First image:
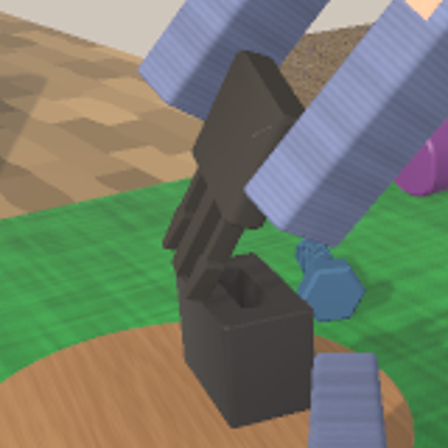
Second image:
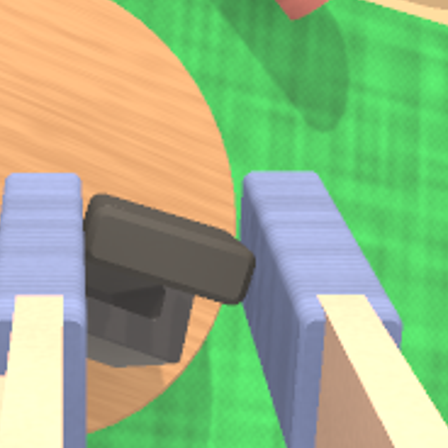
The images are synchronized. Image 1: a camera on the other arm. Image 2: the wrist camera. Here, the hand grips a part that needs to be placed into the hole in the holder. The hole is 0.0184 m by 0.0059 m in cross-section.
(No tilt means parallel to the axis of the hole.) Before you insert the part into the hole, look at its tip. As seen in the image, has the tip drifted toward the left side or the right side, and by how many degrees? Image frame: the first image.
The left side, 27 degrees
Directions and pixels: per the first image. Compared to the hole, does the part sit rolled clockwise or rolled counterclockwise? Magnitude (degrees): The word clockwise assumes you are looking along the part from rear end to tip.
counterclockwise, 2°
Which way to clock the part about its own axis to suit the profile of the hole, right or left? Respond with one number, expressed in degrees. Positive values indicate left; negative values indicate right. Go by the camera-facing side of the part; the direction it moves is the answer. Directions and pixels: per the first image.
+2
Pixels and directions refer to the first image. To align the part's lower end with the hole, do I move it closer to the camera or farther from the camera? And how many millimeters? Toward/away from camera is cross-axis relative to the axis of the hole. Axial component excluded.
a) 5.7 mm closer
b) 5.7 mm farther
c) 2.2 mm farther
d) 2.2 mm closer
c
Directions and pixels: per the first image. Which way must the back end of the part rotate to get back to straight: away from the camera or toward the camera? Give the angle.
Away from the camera, 13°
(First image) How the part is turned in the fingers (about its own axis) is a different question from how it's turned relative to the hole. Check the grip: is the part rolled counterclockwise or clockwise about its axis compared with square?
clockwise
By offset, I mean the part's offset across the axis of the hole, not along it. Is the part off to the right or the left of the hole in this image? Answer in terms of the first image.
The left
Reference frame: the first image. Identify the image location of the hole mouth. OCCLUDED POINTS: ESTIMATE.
[240, 286]
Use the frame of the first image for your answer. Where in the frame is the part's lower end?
[183, 271]
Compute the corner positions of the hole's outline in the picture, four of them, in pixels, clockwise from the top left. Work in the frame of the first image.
[209, 271], [238, 265], [274, 302], [243, 309]
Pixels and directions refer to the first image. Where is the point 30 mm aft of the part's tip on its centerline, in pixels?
[253, 132]
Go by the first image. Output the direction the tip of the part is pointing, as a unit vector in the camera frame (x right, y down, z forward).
[-0.45, 0.70, 0.55]
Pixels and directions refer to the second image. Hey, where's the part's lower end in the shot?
[147, 222]
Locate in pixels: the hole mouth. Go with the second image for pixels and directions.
[113, 285]
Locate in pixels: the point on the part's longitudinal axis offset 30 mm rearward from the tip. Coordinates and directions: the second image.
[163, 247]
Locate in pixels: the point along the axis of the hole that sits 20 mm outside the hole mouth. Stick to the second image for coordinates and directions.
[180, 272]
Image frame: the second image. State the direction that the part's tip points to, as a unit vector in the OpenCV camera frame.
[0.02, -0.06, 1.00]
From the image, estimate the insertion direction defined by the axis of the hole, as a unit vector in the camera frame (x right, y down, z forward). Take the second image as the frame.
[-0.41, 0.18, 0.89]
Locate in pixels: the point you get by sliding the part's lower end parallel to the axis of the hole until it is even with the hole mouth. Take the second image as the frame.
[132, 226]
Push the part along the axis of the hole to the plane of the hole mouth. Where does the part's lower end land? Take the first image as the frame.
[186, 295]
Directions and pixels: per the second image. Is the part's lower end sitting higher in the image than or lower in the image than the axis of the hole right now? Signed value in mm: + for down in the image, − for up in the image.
-8.3
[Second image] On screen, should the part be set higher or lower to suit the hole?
lower
